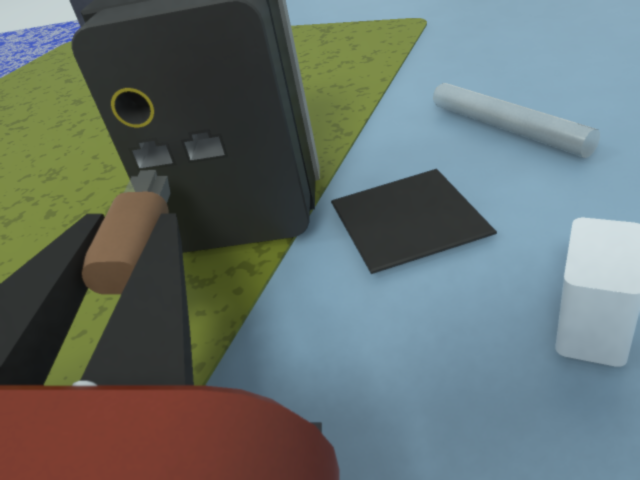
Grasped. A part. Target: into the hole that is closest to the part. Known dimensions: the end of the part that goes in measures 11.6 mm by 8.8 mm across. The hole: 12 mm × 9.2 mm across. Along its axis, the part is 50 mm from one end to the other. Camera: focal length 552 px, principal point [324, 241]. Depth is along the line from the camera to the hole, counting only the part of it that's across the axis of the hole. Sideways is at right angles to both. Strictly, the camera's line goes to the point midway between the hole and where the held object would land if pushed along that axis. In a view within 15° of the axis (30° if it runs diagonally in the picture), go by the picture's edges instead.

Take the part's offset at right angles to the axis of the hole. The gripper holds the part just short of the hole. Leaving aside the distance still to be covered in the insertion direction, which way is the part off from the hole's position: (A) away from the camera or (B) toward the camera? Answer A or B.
A

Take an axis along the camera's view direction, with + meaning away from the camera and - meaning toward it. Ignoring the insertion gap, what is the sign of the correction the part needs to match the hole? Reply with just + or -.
-

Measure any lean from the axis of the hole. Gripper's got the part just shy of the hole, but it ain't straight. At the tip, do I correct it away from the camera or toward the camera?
Toward

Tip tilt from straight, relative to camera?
4° away from the camera.

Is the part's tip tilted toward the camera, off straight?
No.

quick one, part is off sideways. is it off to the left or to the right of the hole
to the right

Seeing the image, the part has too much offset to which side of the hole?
The right

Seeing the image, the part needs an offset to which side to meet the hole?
The left

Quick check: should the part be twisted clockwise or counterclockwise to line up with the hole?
counterclockwise

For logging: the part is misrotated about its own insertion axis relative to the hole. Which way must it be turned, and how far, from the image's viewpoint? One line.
counterclockwise 10 degrees

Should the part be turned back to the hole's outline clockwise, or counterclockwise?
counterclockwise
